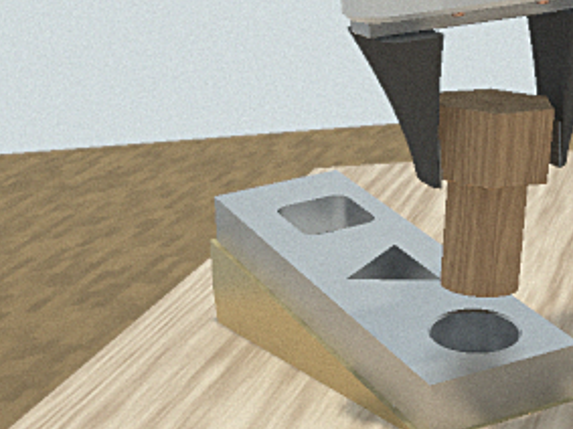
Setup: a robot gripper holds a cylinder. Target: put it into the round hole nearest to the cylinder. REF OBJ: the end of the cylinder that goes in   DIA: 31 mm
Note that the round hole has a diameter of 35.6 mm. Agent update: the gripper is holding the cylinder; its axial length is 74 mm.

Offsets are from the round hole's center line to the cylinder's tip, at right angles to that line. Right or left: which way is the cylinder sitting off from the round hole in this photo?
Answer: right
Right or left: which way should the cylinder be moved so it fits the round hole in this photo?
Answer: left
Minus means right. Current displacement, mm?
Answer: -1.4 mm
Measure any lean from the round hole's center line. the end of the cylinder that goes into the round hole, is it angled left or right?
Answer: left
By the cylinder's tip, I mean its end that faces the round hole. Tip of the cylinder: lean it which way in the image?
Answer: Right
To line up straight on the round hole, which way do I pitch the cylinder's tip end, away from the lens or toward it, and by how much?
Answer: Away from the lens, 9°
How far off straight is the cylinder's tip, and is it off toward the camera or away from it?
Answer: 9°, toward the camera
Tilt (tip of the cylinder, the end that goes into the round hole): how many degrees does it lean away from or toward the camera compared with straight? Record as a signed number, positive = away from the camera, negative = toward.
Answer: -9°
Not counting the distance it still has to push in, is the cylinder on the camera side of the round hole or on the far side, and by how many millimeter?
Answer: On the far side, 2.8 mm.
